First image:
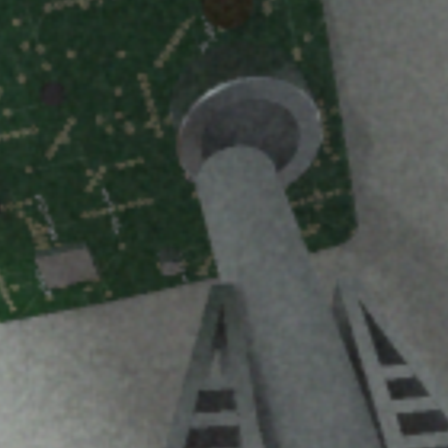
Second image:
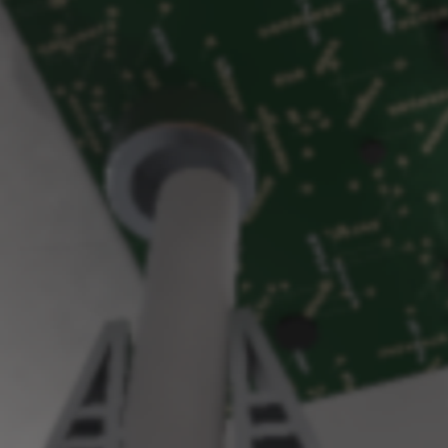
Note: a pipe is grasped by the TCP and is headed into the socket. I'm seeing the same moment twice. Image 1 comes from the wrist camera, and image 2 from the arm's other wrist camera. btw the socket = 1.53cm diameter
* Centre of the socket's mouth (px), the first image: [250, 142]
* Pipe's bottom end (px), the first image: [236, 179]
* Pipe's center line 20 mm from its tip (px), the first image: [265, 269]
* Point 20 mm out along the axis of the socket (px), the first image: [275, 224]
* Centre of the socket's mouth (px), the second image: [180, 188]
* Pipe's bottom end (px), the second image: [198, 201]
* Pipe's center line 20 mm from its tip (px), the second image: [188, 292]
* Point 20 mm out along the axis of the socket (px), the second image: [174, 272]
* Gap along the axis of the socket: 6.6 mm
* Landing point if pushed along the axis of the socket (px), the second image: [199, 176]
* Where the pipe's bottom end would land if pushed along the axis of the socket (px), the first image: [229, 153]
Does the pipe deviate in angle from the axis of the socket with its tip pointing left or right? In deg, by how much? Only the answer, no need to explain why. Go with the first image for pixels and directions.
Left, 2°
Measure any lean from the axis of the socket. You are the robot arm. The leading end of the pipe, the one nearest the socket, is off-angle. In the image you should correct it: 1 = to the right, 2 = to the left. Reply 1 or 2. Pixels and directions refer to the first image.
1
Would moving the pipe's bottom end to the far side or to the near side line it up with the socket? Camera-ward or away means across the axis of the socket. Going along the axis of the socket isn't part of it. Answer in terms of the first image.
Near side
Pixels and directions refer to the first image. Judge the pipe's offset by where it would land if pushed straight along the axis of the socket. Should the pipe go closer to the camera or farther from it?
Closer
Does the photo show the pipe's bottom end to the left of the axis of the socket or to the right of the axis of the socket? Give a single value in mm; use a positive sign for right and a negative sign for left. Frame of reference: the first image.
-3.6
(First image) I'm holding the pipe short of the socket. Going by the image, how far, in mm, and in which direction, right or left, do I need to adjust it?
3.6 mm, right
